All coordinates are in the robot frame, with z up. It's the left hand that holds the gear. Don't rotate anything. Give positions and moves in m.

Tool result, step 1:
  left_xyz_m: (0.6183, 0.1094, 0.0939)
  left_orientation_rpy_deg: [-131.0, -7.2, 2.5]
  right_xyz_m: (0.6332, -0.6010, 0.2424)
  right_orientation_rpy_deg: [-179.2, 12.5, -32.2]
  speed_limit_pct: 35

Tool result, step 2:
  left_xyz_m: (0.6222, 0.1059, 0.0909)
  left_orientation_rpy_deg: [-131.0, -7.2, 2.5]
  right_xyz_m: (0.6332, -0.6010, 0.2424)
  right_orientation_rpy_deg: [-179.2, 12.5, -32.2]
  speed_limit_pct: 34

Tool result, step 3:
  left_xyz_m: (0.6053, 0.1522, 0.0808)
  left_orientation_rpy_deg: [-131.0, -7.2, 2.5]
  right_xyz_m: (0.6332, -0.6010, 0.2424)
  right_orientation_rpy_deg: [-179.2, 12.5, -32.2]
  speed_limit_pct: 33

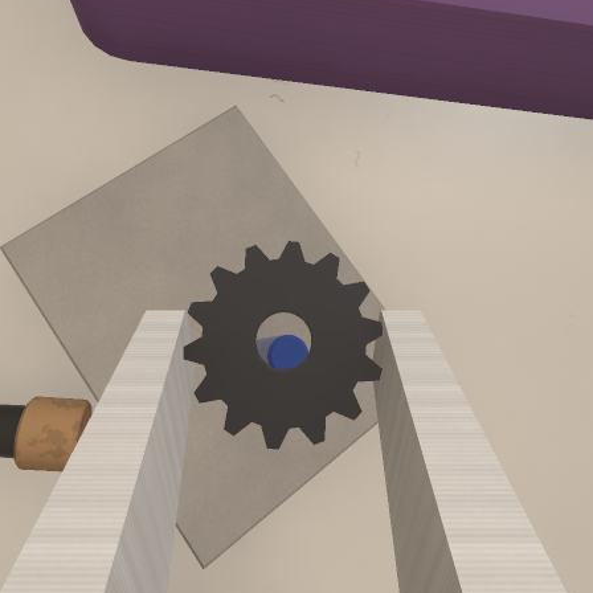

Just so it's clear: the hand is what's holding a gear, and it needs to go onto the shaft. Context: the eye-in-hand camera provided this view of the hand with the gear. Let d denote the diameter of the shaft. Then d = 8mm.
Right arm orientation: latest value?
[-179.2, 12.5, -32.2]
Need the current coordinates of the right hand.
(0.6332, -0.6010, 0.2424)
